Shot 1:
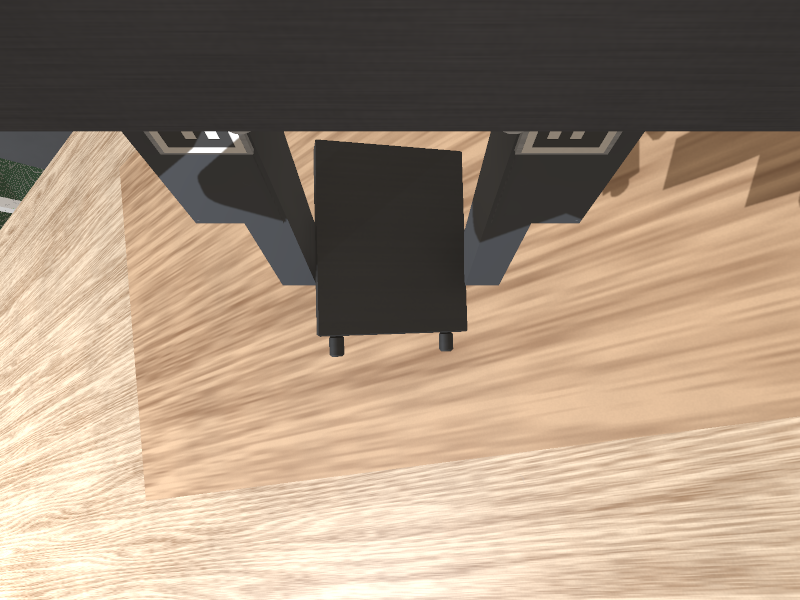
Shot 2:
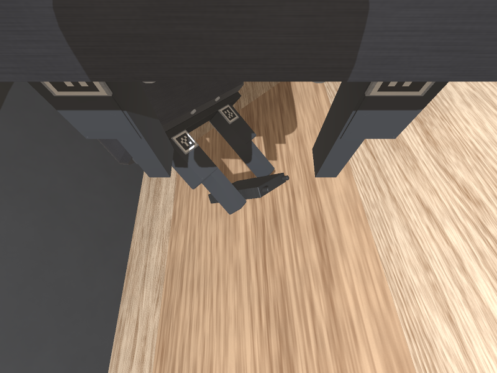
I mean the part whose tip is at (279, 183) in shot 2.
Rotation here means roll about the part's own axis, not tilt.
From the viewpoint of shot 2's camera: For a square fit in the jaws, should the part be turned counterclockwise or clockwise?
counterclockwise
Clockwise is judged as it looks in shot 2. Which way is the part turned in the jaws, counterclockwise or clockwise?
clockwise
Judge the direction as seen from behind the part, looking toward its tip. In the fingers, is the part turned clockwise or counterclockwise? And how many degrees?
counterclockwise, 15°
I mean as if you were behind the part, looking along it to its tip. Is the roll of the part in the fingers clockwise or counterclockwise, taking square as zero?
counterclockwise
